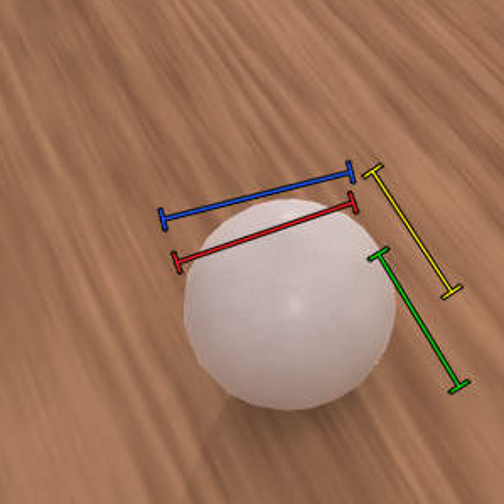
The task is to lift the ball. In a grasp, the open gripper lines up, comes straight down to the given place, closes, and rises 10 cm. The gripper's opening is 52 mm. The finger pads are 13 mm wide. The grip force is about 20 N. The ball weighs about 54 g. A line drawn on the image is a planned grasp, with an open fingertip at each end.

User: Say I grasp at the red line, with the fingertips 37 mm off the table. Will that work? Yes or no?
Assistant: No
